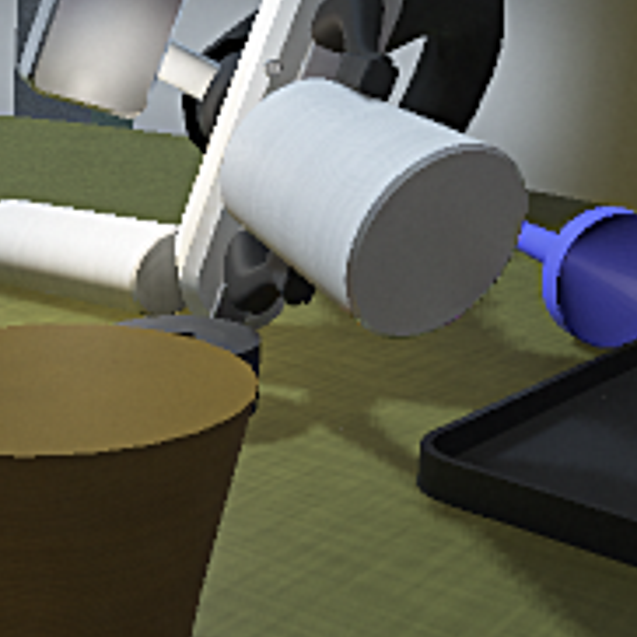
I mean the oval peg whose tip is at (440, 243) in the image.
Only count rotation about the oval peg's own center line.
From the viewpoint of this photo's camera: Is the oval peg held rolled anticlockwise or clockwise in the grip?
clockwise

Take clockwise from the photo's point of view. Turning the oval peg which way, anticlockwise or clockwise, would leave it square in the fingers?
anticlockwise
